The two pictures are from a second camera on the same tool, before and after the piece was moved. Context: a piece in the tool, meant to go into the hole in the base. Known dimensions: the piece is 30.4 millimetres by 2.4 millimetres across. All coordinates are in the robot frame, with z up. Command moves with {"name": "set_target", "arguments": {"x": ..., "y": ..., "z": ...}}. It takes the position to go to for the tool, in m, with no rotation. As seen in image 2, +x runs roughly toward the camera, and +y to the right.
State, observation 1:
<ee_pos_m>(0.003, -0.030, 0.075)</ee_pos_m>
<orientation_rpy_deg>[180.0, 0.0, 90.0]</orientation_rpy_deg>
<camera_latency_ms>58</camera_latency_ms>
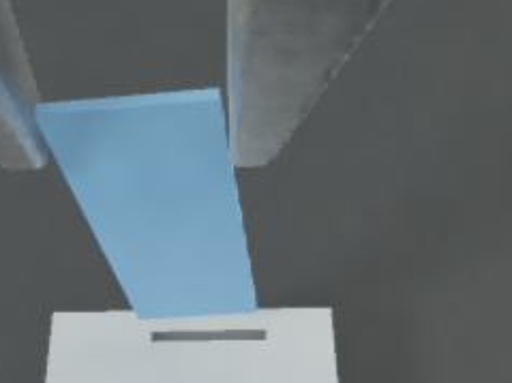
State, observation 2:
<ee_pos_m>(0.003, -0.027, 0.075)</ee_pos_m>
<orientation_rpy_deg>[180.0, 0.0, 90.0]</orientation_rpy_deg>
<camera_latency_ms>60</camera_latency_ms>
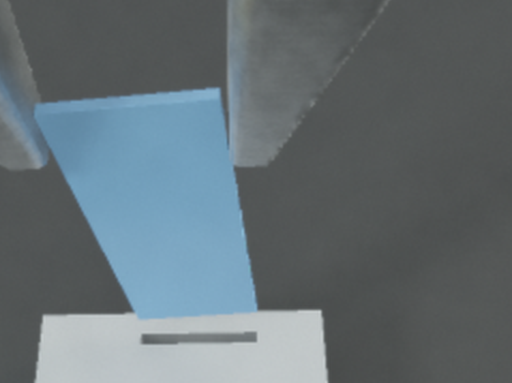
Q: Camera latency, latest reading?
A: 60 ms
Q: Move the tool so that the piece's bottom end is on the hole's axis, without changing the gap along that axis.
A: {"name": "set_target", "arguments": {"x": 0.007, "y": -0.027, "z": 0.075}}
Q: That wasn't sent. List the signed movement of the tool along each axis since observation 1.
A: (0.000, 0.003, 0.000)
